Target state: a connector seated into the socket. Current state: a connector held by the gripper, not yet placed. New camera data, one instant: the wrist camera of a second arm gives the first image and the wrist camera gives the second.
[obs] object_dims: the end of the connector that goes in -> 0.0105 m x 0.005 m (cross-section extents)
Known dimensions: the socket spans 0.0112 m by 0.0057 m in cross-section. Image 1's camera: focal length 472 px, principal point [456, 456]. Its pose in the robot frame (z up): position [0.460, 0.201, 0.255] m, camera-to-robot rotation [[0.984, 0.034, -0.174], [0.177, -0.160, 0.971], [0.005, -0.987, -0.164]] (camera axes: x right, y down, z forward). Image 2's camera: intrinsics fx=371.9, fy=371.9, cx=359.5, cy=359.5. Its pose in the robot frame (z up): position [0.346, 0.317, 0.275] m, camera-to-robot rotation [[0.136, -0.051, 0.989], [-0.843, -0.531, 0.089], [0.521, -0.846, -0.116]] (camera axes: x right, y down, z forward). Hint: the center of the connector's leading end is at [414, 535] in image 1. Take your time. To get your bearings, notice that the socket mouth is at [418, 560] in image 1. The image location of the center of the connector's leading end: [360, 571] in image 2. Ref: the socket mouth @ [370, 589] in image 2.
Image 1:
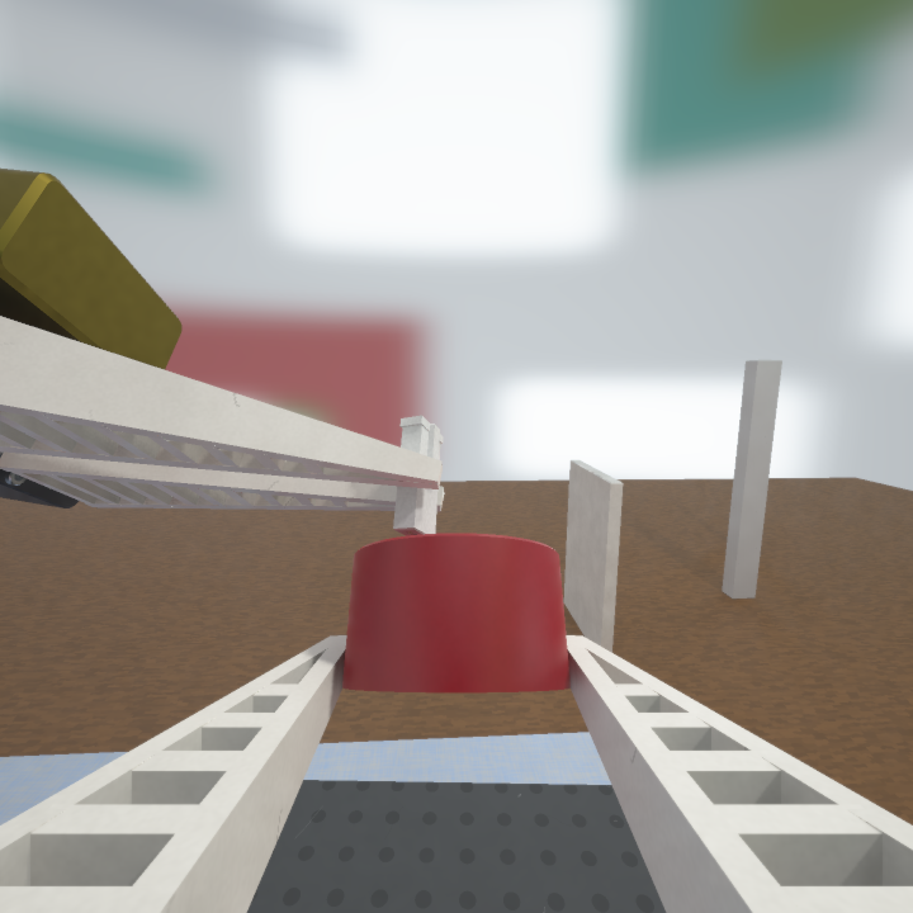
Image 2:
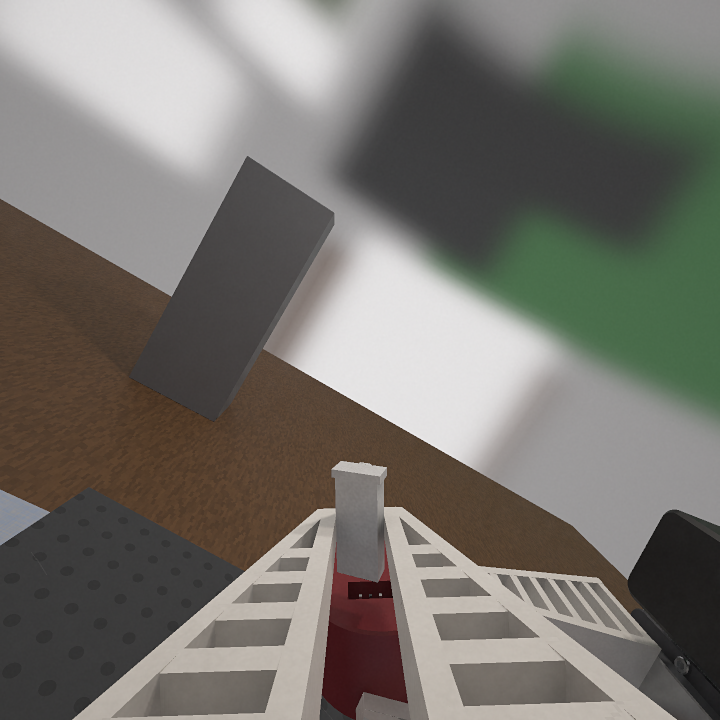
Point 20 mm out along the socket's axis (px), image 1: [421, 472]
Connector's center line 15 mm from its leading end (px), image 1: [419, 471]
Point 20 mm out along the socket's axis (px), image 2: [368, 515]
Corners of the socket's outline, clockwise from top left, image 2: [348, 582], [391, 580], [393, 597], [347, 599]
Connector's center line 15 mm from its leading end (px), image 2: [360, 513]
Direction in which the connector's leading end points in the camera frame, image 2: [0.01, 0.99, 0.11]
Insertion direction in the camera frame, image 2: [0.03, 0.99, 0.15]
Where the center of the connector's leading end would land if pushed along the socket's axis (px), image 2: [361, 593]
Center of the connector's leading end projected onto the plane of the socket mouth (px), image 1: [413, 562]
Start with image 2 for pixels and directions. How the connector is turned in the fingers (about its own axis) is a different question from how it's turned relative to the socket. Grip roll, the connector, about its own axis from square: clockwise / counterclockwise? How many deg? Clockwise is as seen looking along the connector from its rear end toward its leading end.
Clockwise, 22 degrees
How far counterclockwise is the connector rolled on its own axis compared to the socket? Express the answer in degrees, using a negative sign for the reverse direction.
-22
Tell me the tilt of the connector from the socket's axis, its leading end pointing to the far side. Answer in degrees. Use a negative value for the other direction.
-2
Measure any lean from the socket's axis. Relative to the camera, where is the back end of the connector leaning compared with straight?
Away from the camera
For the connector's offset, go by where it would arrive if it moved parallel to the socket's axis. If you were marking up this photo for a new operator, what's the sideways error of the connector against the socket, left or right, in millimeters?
Left, 2.2 mm
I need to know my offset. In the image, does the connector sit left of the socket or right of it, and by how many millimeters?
Left of it, 2.2 mm
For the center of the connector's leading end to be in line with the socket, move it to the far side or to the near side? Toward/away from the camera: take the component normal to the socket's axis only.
Far side
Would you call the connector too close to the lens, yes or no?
Yes
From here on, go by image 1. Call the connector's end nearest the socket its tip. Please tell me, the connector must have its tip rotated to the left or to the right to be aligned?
To the right.
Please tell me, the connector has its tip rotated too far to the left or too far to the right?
Too far to the left.
